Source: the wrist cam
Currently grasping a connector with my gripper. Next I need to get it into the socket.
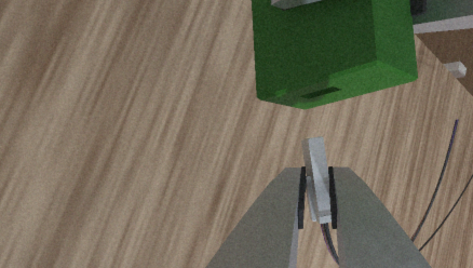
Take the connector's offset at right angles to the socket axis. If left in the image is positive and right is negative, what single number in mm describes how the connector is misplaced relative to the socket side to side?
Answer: +3.6 mm

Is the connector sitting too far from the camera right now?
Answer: No

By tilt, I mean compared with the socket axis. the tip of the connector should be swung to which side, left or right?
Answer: right

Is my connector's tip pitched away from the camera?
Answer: No.
